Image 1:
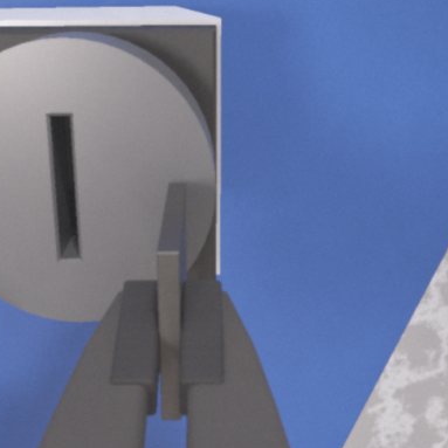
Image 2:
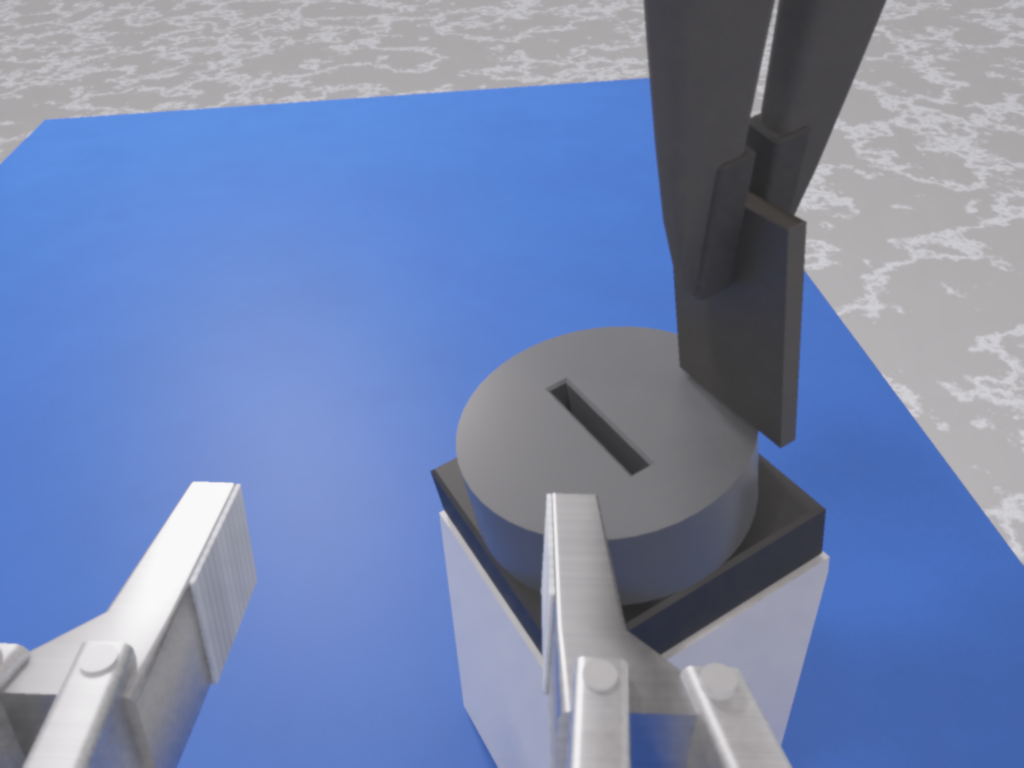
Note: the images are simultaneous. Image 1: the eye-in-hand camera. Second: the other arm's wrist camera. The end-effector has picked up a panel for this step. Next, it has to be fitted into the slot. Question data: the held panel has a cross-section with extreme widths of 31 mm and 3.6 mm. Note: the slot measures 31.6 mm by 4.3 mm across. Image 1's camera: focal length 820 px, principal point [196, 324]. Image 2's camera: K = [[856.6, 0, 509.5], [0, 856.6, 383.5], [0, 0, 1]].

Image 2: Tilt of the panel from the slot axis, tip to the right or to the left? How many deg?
0°
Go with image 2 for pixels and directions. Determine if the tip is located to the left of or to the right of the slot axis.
right
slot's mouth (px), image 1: [64, 190]
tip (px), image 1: [178, 251]
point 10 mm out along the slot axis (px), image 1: [57, 202]
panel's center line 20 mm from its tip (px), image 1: [175, 282]
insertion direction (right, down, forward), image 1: [0.01, -0.39, 0.92]
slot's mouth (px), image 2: [596, 423]
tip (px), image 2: [734, 401]
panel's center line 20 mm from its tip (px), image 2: [732, 324]
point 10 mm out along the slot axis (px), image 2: [590, 388]
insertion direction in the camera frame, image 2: [0.18, 0.74, 0.65]
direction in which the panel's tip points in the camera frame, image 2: [0.18, 0.74, 0.65]
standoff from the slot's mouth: 1 mm
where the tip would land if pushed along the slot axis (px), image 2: [734, 406]
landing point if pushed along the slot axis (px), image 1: [178, 249]
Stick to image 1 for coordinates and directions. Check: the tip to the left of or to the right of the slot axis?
right
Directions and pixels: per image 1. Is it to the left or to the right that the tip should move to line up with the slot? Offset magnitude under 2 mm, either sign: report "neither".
left
